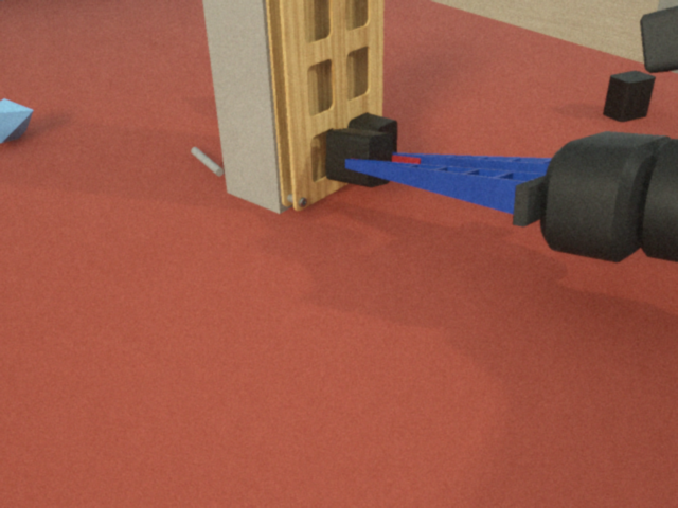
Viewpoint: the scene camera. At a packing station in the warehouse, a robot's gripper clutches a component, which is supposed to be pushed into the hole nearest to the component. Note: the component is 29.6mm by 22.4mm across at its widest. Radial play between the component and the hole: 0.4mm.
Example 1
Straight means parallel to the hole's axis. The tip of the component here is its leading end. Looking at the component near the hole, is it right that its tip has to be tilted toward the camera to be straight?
Yes
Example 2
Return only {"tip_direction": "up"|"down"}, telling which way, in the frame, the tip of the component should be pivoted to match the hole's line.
{"tip_direction": "up"}
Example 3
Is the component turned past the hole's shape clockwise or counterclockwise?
clockwise
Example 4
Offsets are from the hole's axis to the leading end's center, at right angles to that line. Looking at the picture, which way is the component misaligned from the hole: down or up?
Up
